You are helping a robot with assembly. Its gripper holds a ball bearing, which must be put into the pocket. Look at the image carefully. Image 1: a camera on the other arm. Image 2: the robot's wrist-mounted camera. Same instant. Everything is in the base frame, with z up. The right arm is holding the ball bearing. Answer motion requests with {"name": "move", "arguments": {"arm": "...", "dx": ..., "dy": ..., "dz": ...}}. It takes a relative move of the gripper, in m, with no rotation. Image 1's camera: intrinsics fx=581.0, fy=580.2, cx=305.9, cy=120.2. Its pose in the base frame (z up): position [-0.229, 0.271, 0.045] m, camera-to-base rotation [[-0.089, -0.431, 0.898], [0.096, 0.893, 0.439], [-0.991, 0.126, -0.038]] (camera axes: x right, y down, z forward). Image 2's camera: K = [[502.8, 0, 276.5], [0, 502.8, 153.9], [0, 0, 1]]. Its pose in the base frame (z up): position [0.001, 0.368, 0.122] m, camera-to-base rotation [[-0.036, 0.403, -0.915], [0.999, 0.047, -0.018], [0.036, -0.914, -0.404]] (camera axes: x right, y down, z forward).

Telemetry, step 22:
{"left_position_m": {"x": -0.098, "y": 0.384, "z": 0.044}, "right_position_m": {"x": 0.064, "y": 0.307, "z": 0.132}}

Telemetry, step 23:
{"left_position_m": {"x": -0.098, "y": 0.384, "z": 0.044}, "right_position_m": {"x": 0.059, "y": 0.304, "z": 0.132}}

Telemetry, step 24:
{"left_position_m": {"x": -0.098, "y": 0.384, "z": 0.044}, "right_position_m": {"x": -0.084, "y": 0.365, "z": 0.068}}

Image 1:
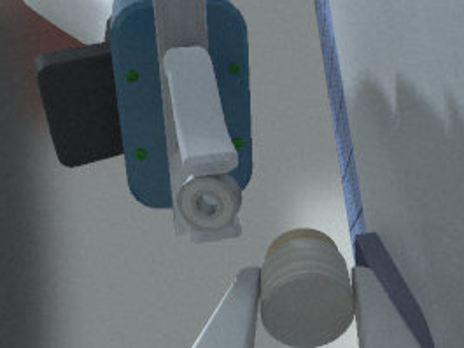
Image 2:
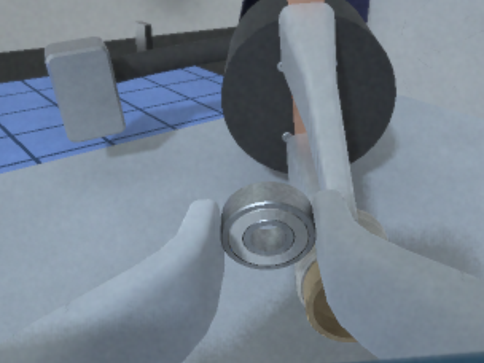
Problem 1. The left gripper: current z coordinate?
0.044

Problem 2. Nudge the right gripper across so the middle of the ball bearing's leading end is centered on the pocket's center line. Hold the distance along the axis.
{"name": "move", "arguments": {"arm": "right", "dx": -0.001, "dy": 0.020, "dz": -0.026}}

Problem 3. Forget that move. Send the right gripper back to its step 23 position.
{"name": "move", "arguments": {"arm": "right", "dx": 0.143, "dy": -0.061, "dz": 0.064}}
